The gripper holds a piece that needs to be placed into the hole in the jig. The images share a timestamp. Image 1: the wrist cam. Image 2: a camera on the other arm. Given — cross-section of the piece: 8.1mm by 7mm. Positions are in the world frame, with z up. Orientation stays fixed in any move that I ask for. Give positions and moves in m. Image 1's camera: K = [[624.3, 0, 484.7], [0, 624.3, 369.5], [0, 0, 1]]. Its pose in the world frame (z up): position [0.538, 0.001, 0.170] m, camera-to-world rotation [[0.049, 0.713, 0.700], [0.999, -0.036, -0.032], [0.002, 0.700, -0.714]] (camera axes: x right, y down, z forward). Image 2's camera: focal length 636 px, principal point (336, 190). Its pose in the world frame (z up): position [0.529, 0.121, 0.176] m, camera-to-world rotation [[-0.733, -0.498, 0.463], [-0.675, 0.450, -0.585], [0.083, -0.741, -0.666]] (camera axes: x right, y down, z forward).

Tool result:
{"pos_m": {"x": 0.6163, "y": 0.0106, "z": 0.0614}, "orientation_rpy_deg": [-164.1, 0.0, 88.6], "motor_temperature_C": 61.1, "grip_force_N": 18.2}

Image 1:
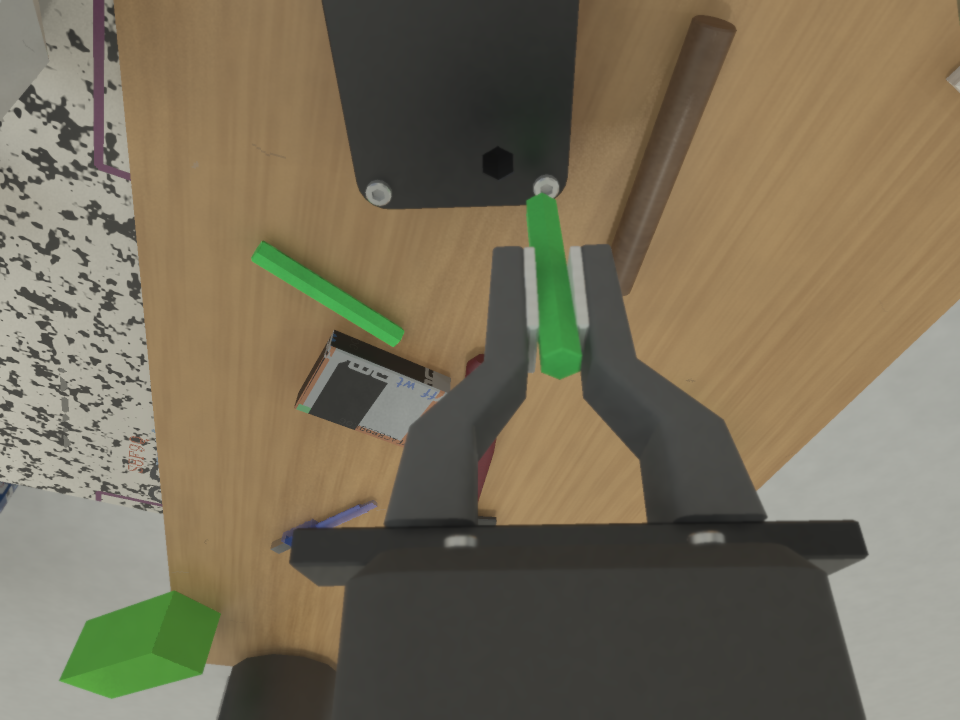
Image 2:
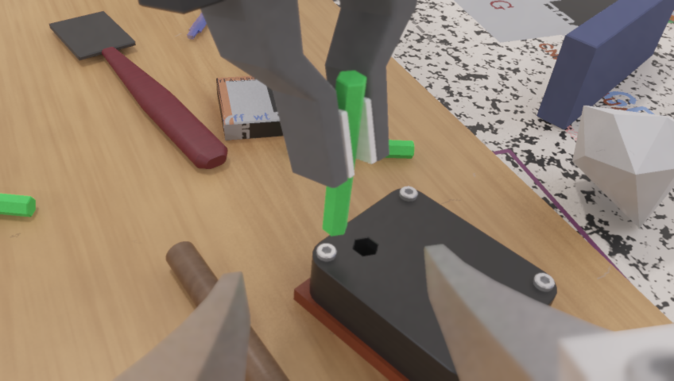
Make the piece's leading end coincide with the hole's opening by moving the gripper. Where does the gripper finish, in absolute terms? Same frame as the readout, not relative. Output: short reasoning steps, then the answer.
Now at {"x": 0.6163, "y": 0.0106, "z": 0.0614}
Move by {"x": -0.0060, "y": -0.0099, "z": -0.0110}
x: 0.6163 - 0.0060 = 0.6103
y: 0.0106 - 0.0099 = 0.0007
z: 0.0614 - 0.0110 = 0.0504
Answer: {"x": 0.6103, "y": 0.0007, "z": 0.0504}
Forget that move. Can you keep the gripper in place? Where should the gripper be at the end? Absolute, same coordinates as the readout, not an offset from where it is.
{"x": 0.6163, "y": 0.0106, "z": 0.0614}
